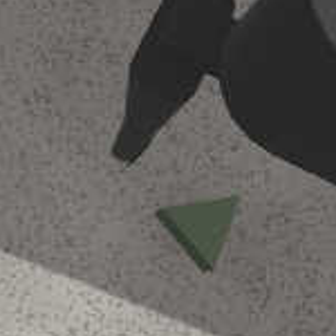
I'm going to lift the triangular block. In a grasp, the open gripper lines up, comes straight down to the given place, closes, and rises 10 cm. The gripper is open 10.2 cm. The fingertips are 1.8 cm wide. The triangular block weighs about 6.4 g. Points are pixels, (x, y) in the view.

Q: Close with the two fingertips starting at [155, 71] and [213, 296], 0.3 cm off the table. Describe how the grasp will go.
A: It's held firmly, and lifts cleanly.
